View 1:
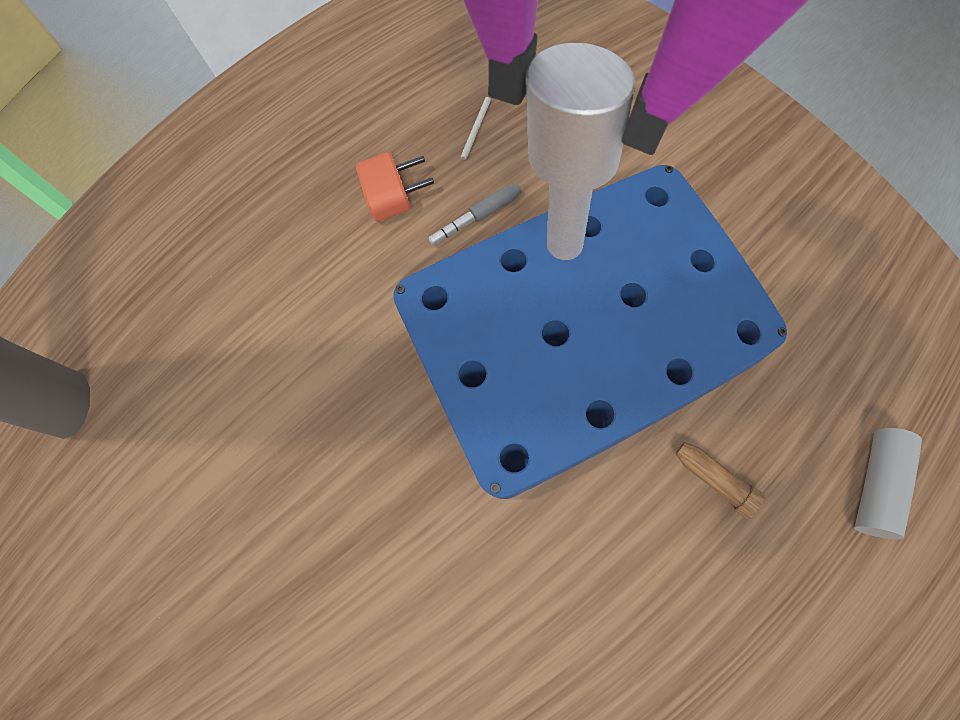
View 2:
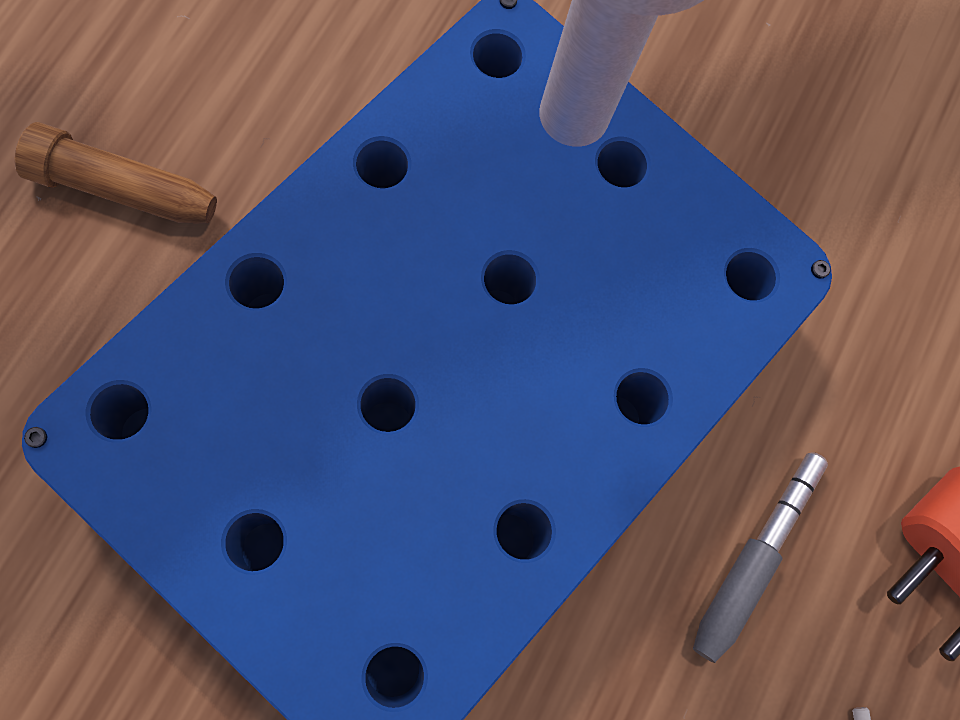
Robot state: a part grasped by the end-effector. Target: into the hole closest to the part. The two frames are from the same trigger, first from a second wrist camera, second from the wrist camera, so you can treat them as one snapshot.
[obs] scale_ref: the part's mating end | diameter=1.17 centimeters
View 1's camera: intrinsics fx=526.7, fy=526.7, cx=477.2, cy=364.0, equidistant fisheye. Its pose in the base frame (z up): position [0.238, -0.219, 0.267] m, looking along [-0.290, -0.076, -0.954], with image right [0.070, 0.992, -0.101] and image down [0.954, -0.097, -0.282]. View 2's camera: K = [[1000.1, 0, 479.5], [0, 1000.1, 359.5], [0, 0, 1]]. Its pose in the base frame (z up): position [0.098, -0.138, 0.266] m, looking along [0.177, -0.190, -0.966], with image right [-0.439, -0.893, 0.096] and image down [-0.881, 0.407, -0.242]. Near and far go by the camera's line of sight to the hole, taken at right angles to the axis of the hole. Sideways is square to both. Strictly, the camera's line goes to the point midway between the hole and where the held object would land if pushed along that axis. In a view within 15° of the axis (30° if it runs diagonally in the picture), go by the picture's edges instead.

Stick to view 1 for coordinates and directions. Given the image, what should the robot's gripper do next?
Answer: It's lined up and straight, so slide it straight in.
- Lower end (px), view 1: (564, 244)
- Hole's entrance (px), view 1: (555, 332)
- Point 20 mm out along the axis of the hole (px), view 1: (557, 316)
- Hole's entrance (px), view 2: (510, 278)
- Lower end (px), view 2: (574, 114)
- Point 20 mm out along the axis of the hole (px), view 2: (521, 249)
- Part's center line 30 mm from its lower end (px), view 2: (614, 7)
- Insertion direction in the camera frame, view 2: [-0.10, 0.24, 0.97]
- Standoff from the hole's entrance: 83.9 mm
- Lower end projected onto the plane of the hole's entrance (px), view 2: (510, 277)
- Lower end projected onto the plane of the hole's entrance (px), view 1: (555, 332)
